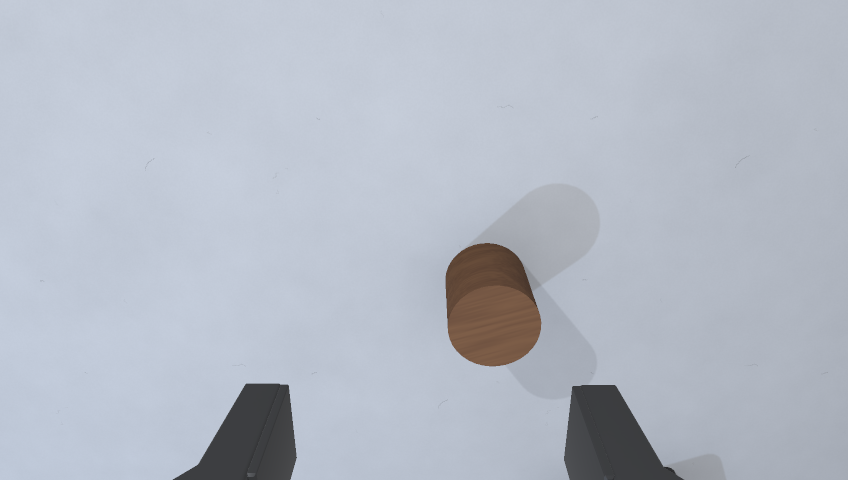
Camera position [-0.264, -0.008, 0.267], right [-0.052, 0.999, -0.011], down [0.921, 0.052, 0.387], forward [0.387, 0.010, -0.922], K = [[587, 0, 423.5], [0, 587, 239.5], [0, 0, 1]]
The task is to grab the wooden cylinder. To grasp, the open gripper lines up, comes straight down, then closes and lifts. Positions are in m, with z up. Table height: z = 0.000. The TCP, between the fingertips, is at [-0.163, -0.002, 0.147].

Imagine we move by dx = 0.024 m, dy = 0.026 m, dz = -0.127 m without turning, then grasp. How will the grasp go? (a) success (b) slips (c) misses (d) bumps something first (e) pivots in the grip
a
